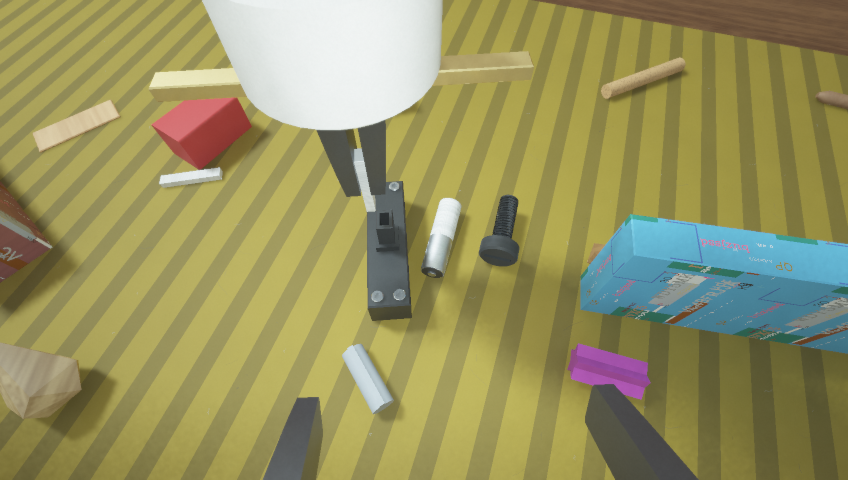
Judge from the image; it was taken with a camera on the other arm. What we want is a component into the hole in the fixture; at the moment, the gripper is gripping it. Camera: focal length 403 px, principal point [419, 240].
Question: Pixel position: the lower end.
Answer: [371, 205]

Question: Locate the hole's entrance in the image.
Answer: [384, 218]

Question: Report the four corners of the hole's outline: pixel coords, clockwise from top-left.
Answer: [379, 213], [388, 212], [389, 224], [379, 225]

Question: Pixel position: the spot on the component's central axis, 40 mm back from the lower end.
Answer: [359, 155]

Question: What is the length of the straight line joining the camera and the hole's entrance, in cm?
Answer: 21.2 cm

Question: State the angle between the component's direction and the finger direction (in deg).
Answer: 5 degrees

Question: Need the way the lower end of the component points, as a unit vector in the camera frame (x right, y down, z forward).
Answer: [0.02, 0.45, 0.89]

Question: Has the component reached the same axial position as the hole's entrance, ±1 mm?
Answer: No

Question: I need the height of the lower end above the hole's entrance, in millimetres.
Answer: 10.3 mm

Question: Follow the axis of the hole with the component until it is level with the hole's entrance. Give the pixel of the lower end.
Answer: [373, 216]

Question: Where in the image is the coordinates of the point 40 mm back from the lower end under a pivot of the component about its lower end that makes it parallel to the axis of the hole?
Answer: [359, 151]

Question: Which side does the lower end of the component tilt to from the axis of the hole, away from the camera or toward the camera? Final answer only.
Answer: Away

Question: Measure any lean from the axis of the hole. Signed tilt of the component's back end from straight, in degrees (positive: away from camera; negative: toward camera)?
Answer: -3°

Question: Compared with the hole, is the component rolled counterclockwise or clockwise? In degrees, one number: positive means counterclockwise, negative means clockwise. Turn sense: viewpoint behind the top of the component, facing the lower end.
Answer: 0

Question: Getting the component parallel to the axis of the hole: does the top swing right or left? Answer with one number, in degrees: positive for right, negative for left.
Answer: 1

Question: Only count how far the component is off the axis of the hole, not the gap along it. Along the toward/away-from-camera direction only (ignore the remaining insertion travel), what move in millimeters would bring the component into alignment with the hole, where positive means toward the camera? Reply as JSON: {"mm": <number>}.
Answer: {"mm": 2.5}

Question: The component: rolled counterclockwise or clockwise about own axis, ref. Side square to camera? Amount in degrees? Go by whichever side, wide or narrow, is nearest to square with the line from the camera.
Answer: Clockwise, 10 degrees

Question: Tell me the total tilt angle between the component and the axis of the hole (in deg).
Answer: 3 degrees
